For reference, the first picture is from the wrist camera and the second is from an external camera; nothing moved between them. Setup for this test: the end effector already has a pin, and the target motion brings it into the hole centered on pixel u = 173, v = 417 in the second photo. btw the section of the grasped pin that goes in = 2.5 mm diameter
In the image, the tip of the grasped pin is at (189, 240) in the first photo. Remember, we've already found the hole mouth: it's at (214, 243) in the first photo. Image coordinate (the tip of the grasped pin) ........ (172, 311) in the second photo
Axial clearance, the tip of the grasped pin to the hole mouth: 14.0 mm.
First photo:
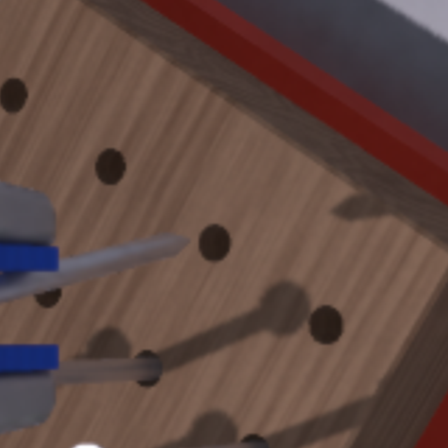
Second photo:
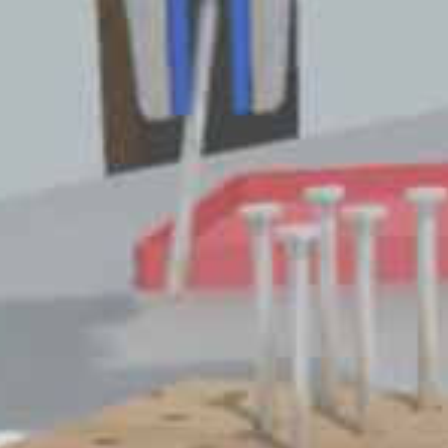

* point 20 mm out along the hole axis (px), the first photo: (105, 237)
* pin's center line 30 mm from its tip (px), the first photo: (7, 286)
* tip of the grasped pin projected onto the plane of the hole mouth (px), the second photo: (176, 409)
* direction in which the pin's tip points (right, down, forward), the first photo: [0.48, -0.16, 0.86]
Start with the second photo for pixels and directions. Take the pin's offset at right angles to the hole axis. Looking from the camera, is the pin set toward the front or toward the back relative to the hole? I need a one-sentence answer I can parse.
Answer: It is set toward the back.
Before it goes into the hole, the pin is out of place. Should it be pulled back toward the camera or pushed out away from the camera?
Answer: Pulled back
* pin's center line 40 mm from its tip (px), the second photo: (207, 17)
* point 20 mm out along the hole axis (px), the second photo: (167, 276)
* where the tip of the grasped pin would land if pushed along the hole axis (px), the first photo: (261, 244)
